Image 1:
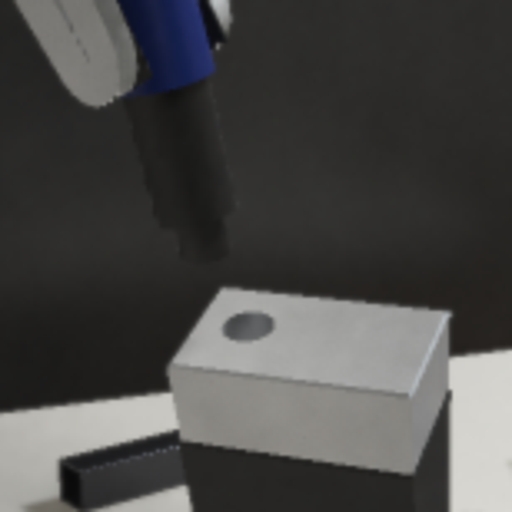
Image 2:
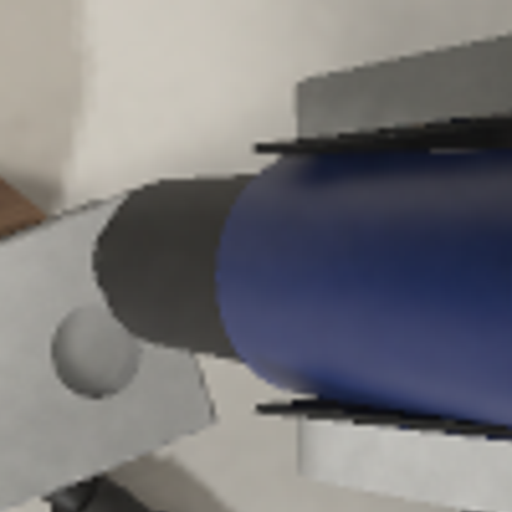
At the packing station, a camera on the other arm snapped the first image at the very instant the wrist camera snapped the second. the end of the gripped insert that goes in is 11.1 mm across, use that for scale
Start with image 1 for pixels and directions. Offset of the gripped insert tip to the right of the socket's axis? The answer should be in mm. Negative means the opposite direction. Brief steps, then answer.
Tip at [207, 256], socket at [248, 326]
Gap along the axis ≈ 24.4 mm
Pushed straight in, it lands at [221, 350]
Its miss has a component of 30.1 px to the left
Scale that way ≈ 4.31 px/mm
Offset = 30.1 / 4.31 = 7.0 mm
Answer: -7.0
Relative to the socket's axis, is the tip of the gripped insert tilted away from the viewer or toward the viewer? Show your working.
If it were straight, the gripped insert would be seen about 61° from end-on
It's seen about 73° from end-on
Its tail end leans 73 - 61 = 12° away from the viewer, so its tip points toward the viewer
Answer: Toward
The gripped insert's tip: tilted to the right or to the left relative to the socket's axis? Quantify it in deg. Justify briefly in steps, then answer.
Tip at [207, 256]
50 mm back along its center line: [146, 8]
If it were straight, that would be at [171, 17]
The difference has a component of 25.0 px to the left
At about 5.27 px/mm, that's 25.0 / 5.27 = 4.7 mm
Its tail end leans asin(4.7 / 50) = 5° that way, so its tip points to the right
Answer: 5 degrees right
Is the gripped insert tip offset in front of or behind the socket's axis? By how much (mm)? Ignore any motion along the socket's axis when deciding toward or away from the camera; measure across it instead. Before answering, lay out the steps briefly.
Image 1: tip at [207, 256], socket at [248, 326]
Image 2: tip at [133, 260], socket at [97, 351]
Let g be the gap along the axis, d the offset away from image 1's camera, and s the offset to the right in image 1
s ≈ -7.0 mm
In image 1 it looks 15.9 mm out along the axis: 0.84 g + 0.54 d + 0.01 s = 15.9
In image 2 it looks 3.0 mm out along the axis: 0.22 g + 0.78 d - 0.59 s = 3.0
Solving: g = 24.4 mm, d = -8.3 mm
Answer: 8.3 mm in front
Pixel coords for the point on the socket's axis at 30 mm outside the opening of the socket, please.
[233, 209]
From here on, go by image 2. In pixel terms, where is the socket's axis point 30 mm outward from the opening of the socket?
[156, 358]
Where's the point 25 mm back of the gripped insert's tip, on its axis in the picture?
[248, 268]
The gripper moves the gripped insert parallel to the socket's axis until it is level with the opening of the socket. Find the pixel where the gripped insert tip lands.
[88, 268]
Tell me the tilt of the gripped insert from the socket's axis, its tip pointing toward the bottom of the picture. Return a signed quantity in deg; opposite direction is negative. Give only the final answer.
-4
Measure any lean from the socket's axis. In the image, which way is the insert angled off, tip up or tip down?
Tip up
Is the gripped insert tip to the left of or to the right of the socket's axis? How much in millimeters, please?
1.2 mm left
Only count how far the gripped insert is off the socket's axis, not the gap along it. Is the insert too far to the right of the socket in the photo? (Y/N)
N
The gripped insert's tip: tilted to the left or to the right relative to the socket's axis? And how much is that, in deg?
12 degrees left
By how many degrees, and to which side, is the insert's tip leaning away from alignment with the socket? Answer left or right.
12 degrees, left
